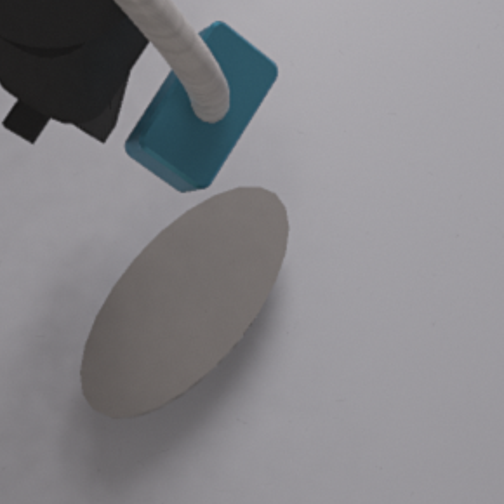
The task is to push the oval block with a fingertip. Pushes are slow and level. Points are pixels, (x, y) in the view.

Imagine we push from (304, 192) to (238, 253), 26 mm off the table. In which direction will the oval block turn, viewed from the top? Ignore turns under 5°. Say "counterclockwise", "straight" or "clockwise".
straight
